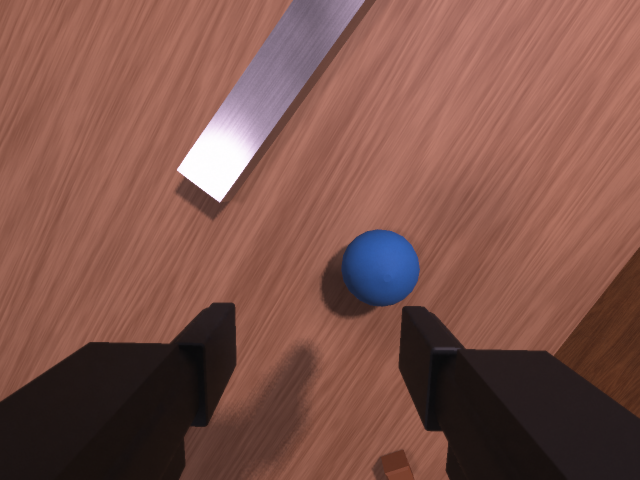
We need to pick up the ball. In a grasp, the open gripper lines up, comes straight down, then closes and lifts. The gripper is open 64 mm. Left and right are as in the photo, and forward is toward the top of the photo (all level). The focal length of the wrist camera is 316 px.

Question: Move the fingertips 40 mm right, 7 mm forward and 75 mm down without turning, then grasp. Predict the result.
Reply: It's held firmly, and lifts cleanly.
